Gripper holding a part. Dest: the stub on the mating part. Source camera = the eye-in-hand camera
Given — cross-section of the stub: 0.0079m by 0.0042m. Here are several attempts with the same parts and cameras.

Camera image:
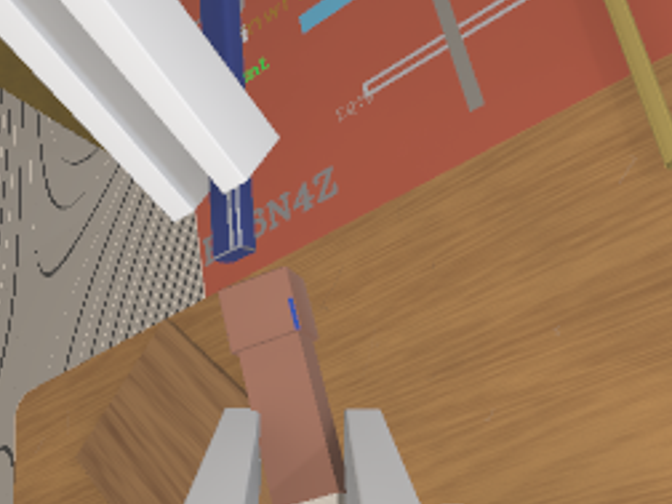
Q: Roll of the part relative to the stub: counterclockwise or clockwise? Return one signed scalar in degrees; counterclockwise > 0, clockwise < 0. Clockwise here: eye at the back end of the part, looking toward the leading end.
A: -26
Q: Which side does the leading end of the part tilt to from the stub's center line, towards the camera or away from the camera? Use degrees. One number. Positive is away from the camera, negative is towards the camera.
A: +3
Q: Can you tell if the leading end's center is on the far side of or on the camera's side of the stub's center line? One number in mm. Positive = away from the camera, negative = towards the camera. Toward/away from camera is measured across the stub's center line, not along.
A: +3.9
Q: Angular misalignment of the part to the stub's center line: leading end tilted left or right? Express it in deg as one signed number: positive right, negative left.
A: -9
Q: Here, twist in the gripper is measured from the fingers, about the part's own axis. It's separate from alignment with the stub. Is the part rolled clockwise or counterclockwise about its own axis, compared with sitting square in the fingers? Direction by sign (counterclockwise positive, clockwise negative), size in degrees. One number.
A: +21
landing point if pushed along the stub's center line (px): [259, 261]

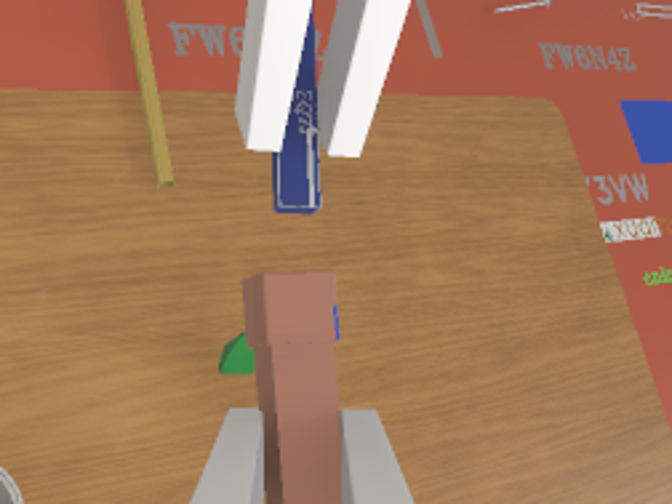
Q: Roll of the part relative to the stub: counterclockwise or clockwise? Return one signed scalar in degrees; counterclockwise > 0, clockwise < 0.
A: -9
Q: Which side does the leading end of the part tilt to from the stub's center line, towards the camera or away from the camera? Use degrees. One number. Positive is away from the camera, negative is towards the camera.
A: -6
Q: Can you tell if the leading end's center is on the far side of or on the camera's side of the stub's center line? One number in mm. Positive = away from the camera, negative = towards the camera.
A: -4.9
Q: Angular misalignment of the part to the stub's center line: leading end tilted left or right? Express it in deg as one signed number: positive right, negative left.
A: -3
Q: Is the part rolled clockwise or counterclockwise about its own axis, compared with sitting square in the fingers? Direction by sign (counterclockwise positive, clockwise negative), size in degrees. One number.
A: -27
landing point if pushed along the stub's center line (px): [285, 201]

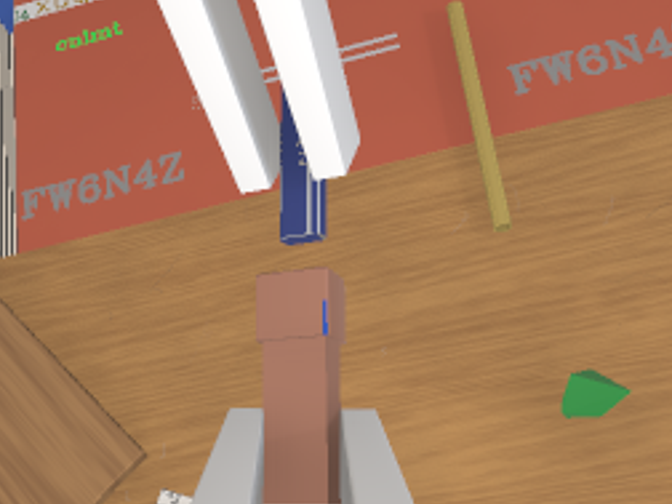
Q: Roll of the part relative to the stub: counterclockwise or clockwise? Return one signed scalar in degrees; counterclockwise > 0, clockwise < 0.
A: -2
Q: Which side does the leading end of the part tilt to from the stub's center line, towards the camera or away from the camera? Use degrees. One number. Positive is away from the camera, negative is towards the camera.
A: -2
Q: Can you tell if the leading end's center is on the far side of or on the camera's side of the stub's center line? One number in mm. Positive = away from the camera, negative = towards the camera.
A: -3.7
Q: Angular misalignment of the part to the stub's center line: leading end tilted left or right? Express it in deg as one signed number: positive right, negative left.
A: -1
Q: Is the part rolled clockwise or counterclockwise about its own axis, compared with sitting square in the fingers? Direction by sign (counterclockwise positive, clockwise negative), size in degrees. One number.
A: +21
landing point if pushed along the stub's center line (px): [300, 231]

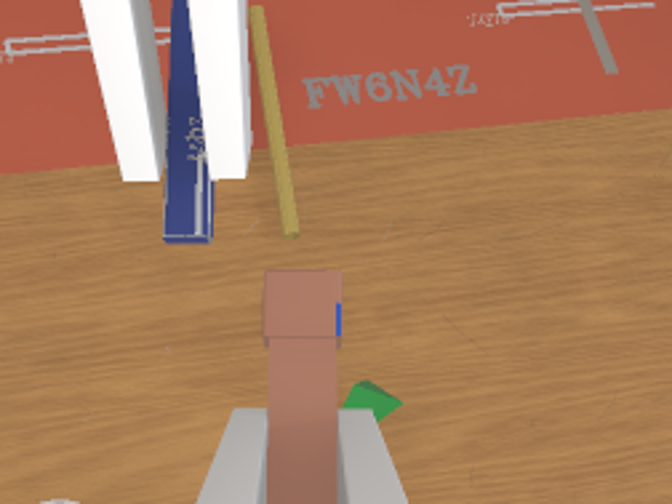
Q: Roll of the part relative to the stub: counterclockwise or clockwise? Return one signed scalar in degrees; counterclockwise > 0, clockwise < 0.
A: -3
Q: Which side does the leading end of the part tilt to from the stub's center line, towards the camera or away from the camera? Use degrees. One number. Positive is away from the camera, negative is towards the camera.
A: +1
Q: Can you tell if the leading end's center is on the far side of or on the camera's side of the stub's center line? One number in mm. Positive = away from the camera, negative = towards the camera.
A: +5.7
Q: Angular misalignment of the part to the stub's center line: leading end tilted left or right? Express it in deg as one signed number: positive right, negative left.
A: +1
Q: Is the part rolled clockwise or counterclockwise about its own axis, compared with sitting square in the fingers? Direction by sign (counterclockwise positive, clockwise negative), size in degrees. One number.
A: 0
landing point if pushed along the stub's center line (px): [302, 253]

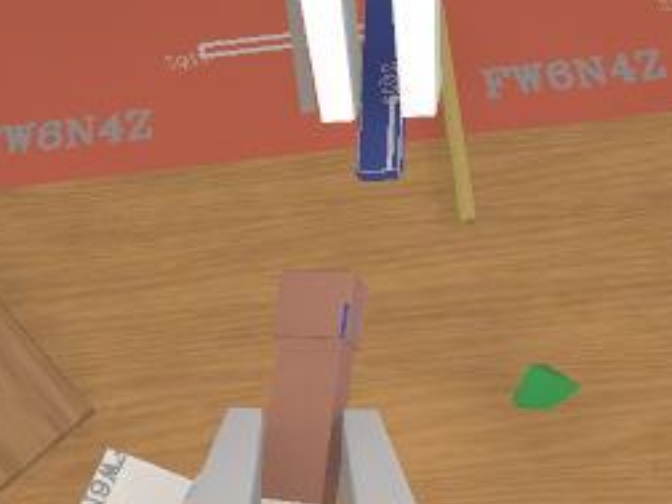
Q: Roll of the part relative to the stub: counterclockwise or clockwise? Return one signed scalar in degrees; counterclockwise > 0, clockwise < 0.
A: +6
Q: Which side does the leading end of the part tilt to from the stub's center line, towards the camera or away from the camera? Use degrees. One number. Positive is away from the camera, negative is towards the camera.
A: +1
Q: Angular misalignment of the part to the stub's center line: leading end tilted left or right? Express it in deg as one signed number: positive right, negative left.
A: +4
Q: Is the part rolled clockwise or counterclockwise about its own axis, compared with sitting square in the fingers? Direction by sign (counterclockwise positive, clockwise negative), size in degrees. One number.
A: +20
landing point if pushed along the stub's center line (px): [332, 172]

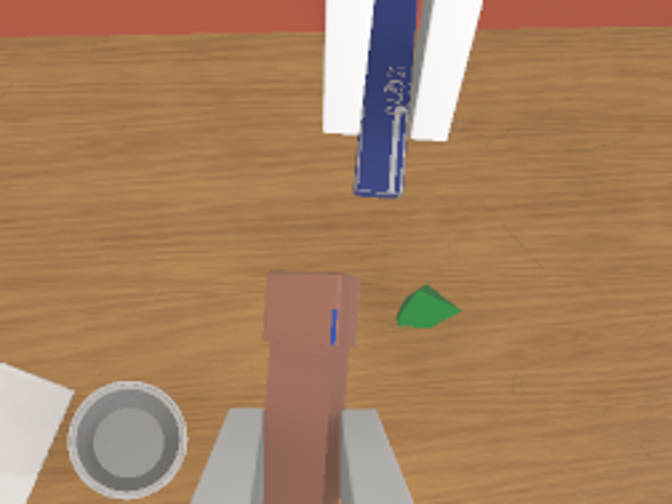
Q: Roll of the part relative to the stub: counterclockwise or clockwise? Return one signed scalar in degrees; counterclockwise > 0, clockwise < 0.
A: +23
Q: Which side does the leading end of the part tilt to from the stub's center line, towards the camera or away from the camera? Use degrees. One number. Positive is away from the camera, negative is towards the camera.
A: -2
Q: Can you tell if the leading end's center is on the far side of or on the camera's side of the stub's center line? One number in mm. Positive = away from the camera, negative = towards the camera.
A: -1.9
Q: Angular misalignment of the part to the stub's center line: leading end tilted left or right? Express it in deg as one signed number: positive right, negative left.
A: -1
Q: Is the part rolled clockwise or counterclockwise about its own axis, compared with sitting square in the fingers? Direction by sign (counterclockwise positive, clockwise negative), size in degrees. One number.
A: +24
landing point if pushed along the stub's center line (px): [321, 188]

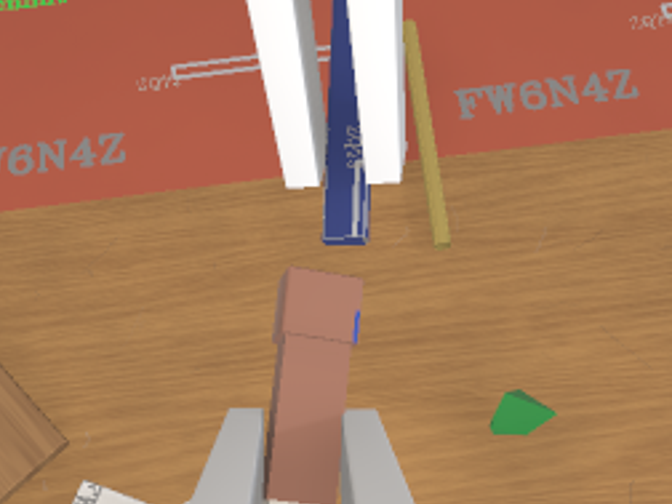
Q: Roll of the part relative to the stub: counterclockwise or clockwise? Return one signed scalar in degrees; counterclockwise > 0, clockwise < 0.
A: -25
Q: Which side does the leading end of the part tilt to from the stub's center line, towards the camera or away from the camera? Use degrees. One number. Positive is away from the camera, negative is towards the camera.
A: 0
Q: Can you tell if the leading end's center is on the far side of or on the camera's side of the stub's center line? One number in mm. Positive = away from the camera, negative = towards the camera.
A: -1.7
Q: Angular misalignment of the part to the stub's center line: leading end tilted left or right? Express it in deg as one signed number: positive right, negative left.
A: +3
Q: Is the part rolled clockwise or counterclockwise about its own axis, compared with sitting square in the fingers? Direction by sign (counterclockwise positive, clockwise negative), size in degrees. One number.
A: -12
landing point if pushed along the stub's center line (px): [322, 236]

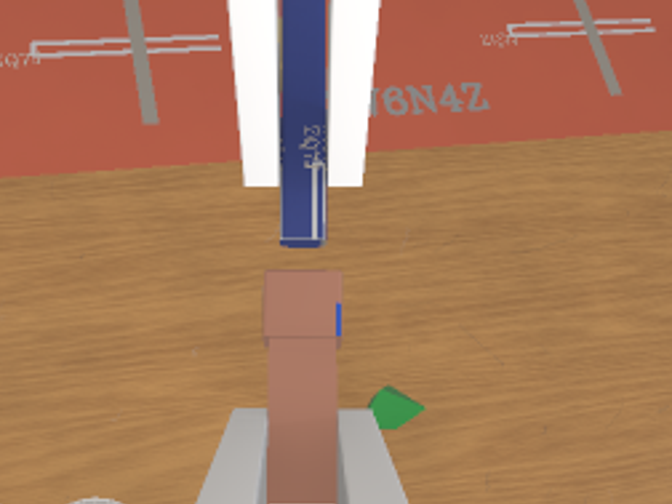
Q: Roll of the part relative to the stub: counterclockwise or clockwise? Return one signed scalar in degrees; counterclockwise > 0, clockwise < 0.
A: 0
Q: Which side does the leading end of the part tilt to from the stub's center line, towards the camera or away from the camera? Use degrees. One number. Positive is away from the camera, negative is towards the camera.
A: 0
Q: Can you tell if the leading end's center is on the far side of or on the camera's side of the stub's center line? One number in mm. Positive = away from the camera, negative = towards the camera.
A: 0.0
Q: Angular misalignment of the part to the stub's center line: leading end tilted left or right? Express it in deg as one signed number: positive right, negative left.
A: 0
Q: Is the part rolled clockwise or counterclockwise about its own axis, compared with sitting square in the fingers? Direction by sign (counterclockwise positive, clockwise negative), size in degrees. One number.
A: 0
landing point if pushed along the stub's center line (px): [302, 243]
